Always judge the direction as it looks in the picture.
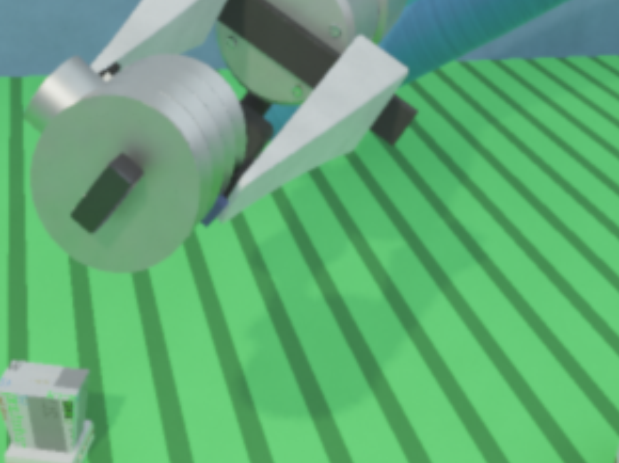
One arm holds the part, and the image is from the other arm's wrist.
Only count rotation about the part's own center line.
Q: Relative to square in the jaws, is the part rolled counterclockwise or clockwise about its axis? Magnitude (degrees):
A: 8.4° clockwise
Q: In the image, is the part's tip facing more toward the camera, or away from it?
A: Toward
